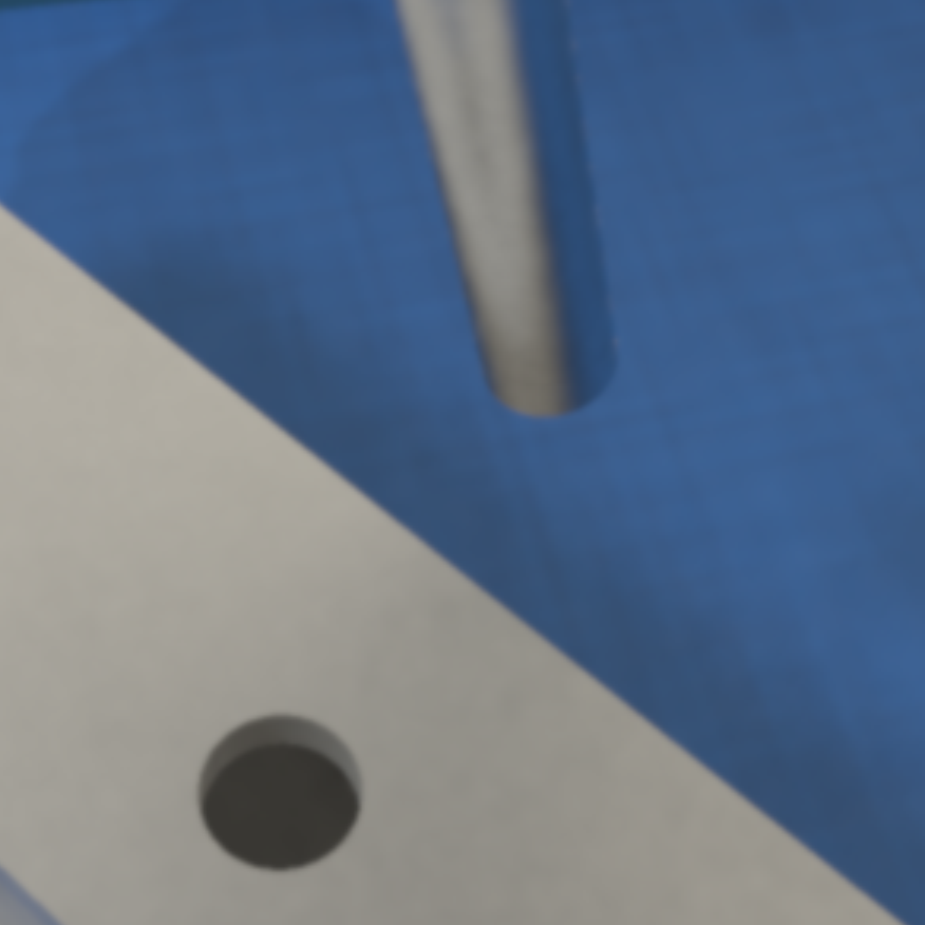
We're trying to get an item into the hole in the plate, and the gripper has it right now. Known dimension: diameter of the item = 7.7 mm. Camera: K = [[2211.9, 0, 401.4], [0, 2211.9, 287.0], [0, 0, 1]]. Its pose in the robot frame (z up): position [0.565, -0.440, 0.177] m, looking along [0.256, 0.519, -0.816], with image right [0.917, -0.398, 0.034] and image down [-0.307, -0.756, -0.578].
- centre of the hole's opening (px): [280, 791]
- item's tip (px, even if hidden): [550, 365]
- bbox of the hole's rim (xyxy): [198, 714, 362, 870]
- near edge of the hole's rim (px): [270, 870]
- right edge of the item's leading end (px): [604, 364]
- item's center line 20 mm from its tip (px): [508, 146]
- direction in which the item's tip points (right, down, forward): [0.16, 0.56, 0.81]
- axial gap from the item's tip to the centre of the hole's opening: 4.5 mm
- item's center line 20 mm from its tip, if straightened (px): [587, 139]
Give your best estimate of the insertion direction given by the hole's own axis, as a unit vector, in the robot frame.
[0.00, 0.00, -1.00]
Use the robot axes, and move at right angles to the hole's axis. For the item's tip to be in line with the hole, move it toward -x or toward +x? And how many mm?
22.6 mm -x
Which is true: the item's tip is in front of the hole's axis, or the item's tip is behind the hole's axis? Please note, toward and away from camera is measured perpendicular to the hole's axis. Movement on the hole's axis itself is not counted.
behind
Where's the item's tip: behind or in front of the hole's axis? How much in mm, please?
24.6 mm behind
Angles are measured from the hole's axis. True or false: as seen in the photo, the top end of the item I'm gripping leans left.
True
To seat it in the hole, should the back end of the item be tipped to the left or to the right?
right
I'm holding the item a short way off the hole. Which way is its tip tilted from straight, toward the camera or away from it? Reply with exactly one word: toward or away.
away
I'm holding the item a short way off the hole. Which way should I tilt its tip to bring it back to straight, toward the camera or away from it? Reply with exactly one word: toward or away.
toward
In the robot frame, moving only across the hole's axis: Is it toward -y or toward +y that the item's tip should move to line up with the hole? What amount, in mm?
15.8 mm -y
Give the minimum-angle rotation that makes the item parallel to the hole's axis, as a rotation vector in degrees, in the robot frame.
[4, 10, 0]
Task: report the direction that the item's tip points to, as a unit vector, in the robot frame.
[0.18, -0.06, -0.98]
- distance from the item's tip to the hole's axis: 27.6 mm
